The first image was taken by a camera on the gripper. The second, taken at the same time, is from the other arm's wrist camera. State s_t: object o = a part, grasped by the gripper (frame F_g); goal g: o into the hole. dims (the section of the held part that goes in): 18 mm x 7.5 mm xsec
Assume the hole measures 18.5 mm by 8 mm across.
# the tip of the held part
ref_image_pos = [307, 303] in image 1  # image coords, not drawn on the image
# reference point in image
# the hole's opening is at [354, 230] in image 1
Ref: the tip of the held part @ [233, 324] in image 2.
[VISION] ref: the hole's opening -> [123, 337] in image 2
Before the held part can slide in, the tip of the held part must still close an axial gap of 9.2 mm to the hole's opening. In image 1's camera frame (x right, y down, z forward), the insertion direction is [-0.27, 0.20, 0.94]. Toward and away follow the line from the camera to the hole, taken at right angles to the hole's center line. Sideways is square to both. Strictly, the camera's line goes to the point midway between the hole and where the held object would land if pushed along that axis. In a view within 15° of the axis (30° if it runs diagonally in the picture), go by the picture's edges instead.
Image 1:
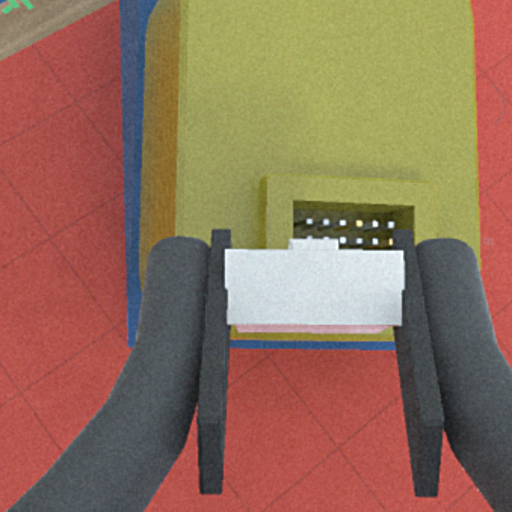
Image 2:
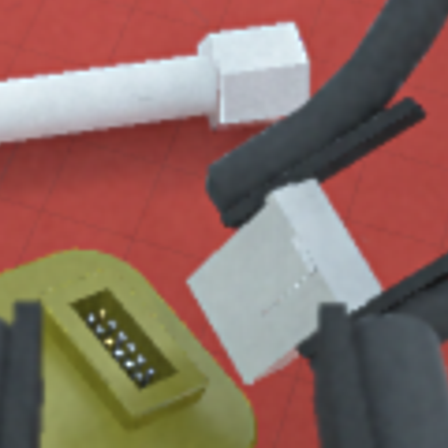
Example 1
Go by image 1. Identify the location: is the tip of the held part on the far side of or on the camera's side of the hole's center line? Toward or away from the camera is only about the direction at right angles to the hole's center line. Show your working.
Image 1: tip at [307, 303], hole at [354, 230]
Image 2: tip at [233, 324], hole at [123, 337]
Let g be the gap along the axis, d the offset away from image 1's camera, and s the offset downward in image 1
s ≈ 8.6 mm
In image 1 it looks -8.2 mm out along the axis: 0.37 g + 0.93 d - 0.06 s = -8.2
In image 2 it looks 8.3 mm out along the axis: 0.69 g + 0.3 d + 0.65 s = 8.3
Solving: g = 9.1 mm, d = -11.9 mm
=> camera's side
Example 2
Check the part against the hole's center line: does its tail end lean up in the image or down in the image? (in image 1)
up
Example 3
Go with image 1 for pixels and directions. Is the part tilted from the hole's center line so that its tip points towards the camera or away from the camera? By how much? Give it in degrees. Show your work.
Tip at [307, 303]
20 mm back along its center line: [312, 292]
If it were straight, that would be at [363, 298]
The difference has a component of 47.1 px towards the camera
At about 8.09 px/mm, that's 47.1 / 8.09 = 5.8 mm
Its tail end leans asin(5.8 / 20) = 17° that way, so its tip points away from the camera
=> 17 deg away
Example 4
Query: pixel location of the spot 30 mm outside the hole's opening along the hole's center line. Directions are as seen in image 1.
[445, 210]
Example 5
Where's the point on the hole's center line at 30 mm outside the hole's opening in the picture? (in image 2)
[180, 203]
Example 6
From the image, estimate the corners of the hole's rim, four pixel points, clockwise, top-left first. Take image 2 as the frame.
[68, 303], [108, 287], [179, 372], [139, 390]
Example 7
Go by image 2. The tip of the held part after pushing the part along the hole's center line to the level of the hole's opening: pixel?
[215, 363]
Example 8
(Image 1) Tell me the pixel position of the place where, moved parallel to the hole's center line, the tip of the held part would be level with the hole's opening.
[285, 305]
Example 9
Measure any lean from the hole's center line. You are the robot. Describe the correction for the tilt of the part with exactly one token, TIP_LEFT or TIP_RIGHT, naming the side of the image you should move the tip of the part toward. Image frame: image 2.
TIP_RIGHT
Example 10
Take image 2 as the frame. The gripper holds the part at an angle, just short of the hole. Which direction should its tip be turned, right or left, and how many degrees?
Right, 14 degrees
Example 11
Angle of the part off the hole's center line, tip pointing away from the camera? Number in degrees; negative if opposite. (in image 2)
+11
